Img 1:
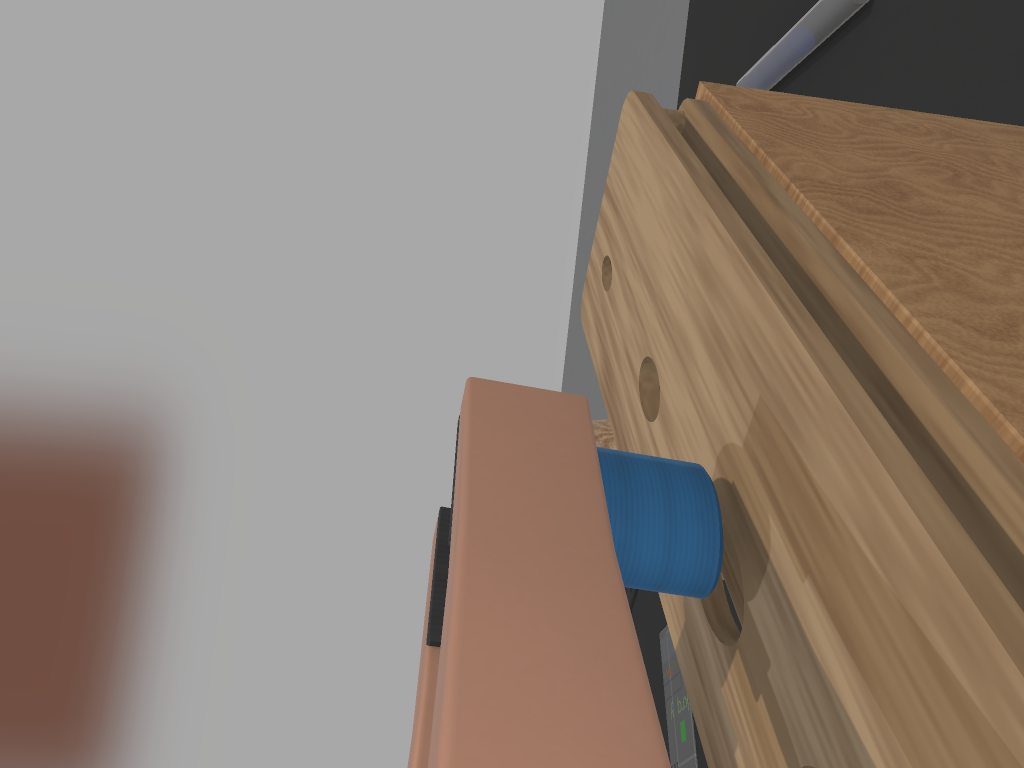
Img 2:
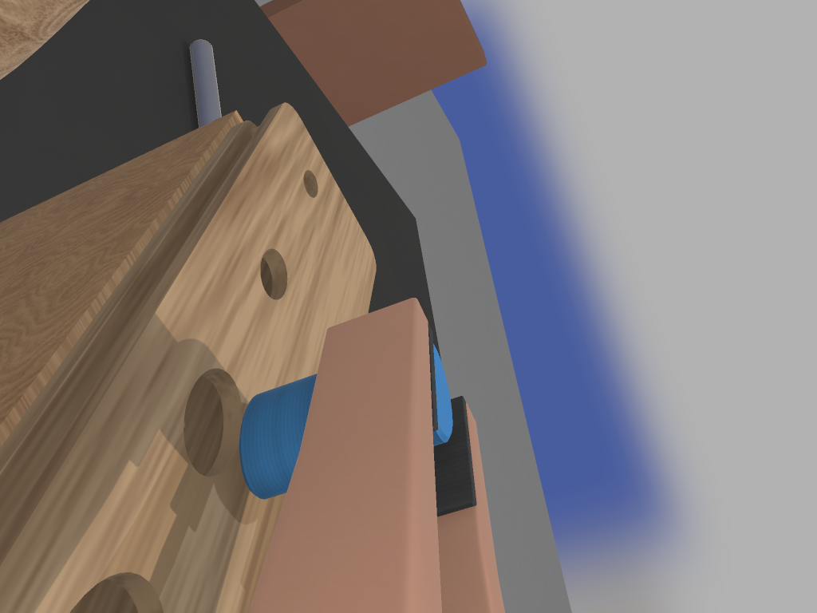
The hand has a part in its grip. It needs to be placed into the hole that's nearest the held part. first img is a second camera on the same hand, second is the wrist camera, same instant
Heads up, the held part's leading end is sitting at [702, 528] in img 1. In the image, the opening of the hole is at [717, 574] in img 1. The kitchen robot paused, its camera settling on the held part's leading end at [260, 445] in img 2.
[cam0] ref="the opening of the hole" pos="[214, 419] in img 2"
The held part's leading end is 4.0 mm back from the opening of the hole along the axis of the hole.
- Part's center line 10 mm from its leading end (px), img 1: [625, 516]
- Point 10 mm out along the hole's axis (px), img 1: [643, 569]
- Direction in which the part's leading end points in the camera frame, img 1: [0.98, 0.17, 0.10]
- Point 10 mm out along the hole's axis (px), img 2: [268, 401]
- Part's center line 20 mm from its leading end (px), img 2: [373, 407]
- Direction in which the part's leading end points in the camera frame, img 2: [-0.92, 0.33, 0.20]
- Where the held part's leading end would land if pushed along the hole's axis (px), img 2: [239, 451]
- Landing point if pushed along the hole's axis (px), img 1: [732, 531]
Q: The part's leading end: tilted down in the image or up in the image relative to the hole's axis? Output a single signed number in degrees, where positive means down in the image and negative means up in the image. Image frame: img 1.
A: 5
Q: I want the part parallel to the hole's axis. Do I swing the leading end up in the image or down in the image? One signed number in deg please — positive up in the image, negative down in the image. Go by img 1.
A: 5
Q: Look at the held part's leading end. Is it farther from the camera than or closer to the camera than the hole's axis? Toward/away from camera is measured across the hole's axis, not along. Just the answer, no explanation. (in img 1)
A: Closer
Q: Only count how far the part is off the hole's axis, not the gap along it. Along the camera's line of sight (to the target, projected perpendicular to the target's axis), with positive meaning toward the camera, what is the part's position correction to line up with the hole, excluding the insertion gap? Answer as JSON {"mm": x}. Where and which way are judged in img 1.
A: {"mm": -4.8}
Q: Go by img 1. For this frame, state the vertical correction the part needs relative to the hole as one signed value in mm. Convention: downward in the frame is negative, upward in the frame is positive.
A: -5.7 mm
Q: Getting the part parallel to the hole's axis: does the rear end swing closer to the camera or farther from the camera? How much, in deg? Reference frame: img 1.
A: 1° closer
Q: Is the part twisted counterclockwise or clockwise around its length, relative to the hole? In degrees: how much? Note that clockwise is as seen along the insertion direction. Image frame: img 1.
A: 0°
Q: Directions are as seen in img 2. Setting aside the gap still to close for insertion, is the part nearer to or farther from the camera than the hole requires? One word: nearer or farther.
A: farther
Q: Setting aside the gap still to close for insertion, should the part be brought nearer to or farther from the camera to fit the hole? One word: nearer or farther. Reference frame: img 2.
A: nearer
